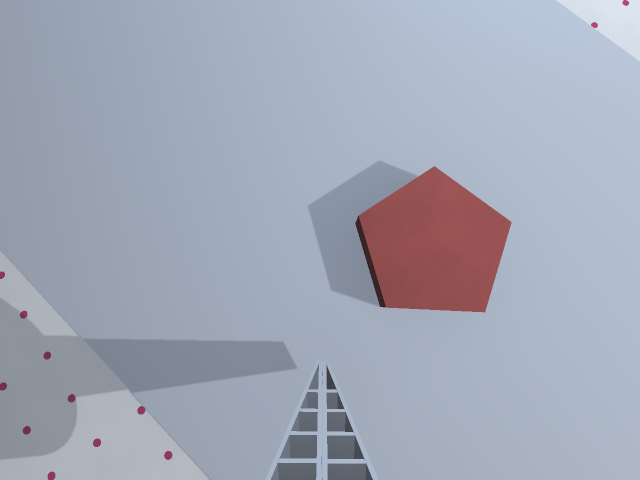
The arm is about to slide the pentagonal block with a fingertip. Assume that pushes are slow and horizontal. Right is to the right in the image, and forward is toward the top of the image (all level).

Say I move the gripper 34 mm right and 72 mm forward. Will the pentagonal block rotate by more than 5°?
Yes.

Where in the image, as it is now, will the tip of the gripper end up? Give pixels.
(392, 219)

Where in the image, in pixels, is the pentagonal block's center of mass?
(429, 246)
